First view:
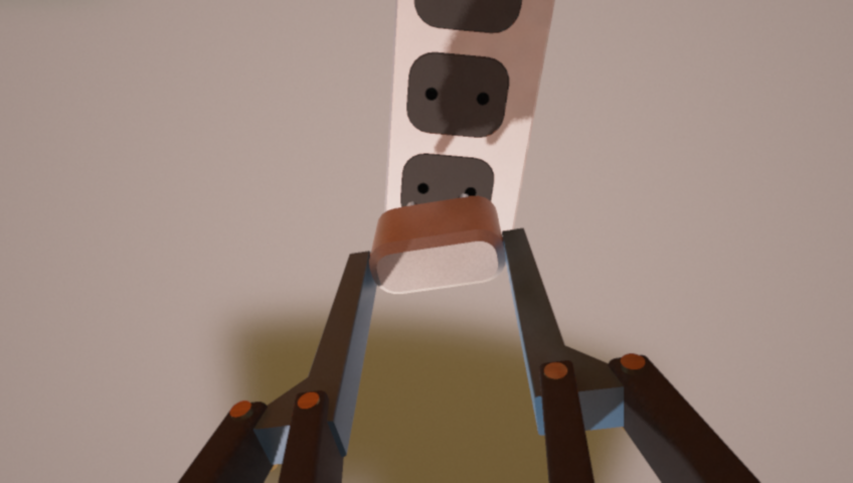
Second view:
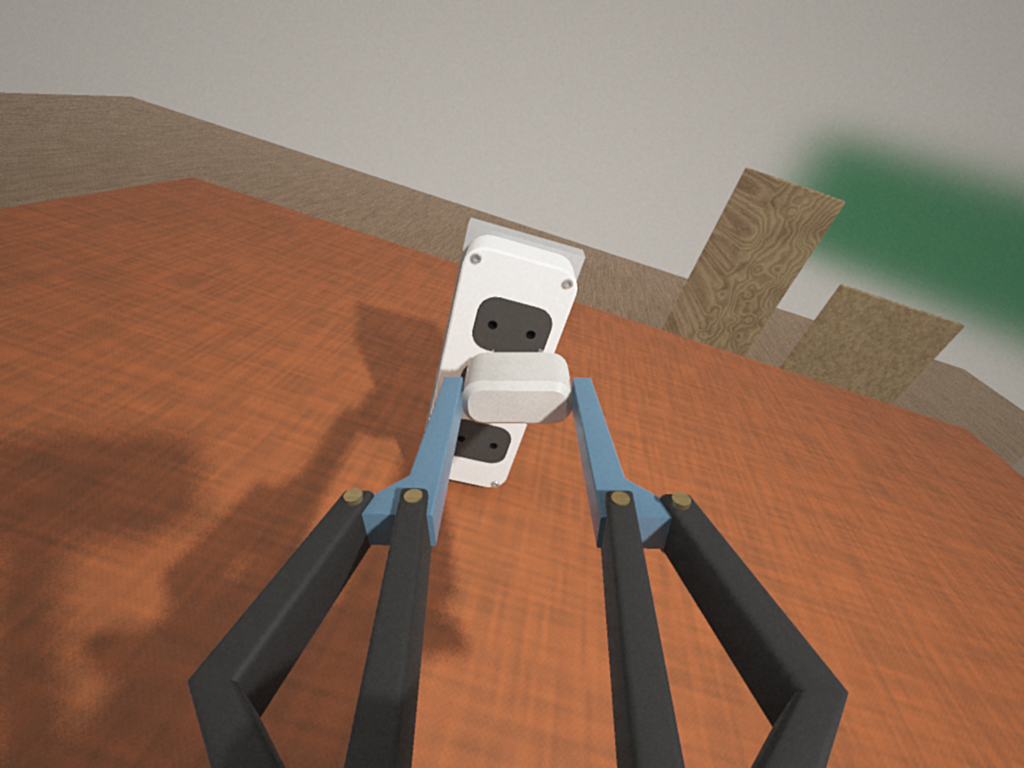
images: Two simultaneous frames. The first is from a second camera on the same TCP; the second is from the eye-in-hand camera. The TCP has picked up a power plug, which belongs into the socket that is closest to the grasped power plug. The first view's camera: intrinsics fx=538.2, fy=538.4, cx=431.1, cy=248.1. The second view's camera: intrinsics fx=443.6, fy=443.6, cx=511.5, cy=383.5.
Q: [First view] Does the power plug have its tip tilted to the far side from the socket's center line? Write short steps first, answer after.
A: Tip at (437, 202)
30 mm back along its center line: (437, 244)
If it were straight, that would be at (437, 240)
The difference has a component of 3.9 px to the far side
At about 2.76 px/mm, that's 3.9 / 2.76 = 1.4 mm
Its back end leans asin(1.4 / 30) = 3° that way, so its tip points to the near side
Final answer: No
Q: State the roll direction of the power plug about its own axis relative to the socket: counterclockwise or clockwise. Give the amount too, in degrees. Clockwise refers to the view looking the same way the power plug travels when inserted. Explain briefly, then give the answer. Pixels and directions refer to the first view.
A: Across its tip, its midline runs from (407, 207) to (468, 197)
Matched to the socket, that would run from (406, 199) to (469, 205)
So it's rolled about 15° counterclockwise
Final answer: Counterclockwise, 15°
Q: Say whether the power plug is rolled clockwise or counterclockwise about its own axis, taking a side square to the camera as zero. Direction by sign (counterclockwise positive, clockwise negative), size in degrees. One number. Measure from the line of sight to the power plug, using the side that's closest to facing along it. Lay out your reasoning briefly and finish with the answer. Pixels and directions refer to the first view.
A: Across its tip, its midline runs from (407, 207) to (468, 197)
Square to the camera, that would run from (406, 202) to (469, 203)
So it's rolled about 11° counterclockwise
Final answer: 11
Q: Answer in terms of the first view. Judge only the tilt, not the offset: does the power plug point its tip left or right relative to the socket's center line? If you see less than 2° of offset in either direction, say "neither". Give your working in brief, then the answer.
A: Tip at (437, 202)
30 mm back along its center line: (437, 244)
If it were straight, that would be at (437, 240)
The difference has a component of 0.4 px left
At about 3.11 px/mm, that's 0.4 / 3.11 = 0.1 mm
Its back end leans asin(0.1 / 30) = 0° that way
Final answer: neither
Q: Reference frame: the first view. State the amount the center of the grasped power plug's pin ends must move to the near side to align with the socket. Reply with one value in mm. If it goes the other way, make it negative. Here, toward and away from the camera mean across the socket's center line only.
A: -2.2
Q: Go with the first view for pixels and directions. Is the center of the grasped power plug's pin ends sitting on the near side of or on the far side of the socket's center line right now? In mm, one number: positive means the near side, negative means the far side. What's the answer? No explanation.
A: 2.2
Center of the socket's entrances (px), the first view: (446, 190)
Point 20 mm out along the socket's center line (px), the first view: (447, 211)
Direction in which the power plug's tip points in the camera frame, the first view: [0.02, -0.52, 0.86]
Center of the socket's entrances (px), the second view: (511, 329)
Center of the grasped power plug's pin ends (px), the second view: (517, 352)
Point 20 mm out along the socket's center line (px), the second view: (510, 350)
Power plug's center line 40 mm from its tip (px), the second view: (517, 401)
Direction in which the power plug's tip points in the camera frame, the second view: [0.02, -0.52, 0.86]
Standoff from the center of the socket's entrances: 17.0 mm
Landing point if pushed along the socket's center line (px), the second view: (518, 335)
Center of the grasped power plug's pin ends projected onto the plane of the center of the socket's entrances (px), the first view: (437, 185)
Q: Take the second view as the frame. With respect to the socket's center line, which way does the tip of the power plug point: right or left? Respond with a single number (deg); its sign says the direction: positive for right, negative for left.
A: -1
